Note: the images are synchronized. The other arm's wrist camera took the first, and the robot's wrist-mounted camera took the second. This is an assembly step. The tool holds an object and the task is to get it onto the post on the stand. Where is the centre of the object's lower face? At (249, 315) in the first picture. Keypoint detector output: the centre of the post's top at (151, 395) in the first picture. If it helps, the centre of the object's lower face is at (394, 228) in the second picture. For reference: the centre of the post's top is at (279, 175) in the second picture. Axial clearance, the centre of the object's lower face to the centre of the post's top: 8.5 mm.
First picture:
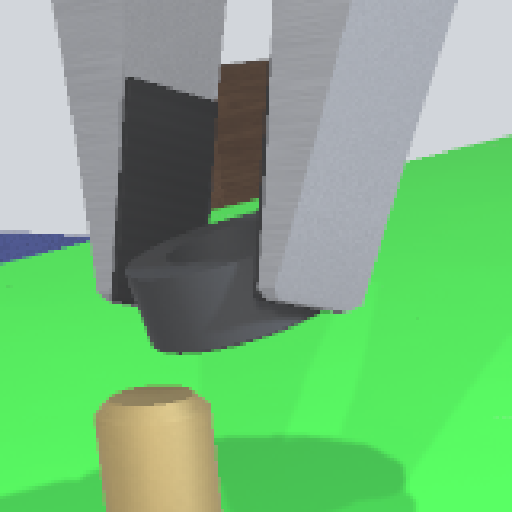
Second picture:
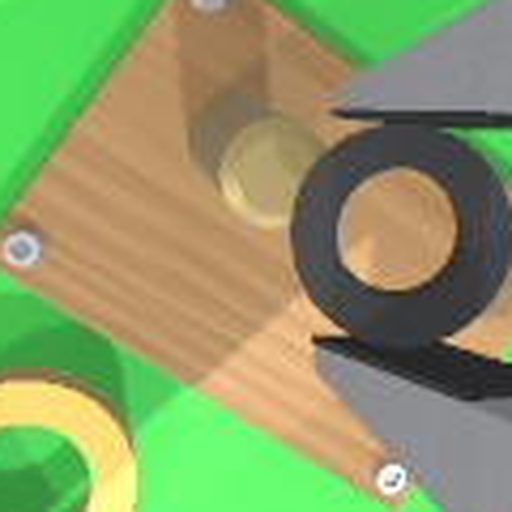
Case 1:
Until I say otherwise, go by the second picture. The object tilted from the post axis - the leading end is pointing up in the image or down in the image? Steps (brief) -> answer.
Leading end at (394, 228)
10 mm back along its center line: (403, 234)
If it were straight, that would be at (419, 244)
The difference has a component of 10.7 px up in the image
At about 8.21 px/mm, that's 10.7 / 8.21 = 1.3 mm
Its tail end leans asin(1.3 / 10) = 7° that way, so its leading end points down in the image
=> Down
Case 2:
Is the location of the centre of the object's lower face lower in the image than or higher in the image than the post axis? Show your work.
Leading end at (394, 228), post at (279, 175)
Gap along the axis ≈ 8.5 mm
Pushed straight on, it lands at (376, 216)
Its miss has a component of 45.6 px down in the image
Scale that way ≈ 7.33 px/mm
Offset = 45.6 / 7.33 = 6.2 mm
=> Lower
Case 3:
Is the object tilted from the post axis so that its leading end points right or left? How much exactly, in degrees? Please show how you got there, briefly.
Leading end at (394, 228)
10 mm back along its center line: (403, 234)
If it were straight, that would be at (419, 244)
The difference has a component of 15.6 px left
At about 7.96 px/mm, that's 15.6 / 7.96 = 2.0 mm
Its tail end leans asin(2.0 / 10) = 12° that way, so its leading end points right
=> Right, 12°
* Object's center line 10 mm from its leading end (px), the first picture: (224, 243)
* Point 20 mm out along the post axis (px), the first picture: (134, 242)
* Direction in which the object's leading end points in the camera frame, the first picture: [0.24, 0.88, 0.42]
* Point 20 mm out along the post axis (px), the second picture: (312, 201)
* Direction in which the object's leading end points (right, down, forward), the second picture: [-0.09, 0.02, 1.00]
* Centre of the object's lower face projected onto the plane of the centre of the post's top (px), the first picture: (254, 377)
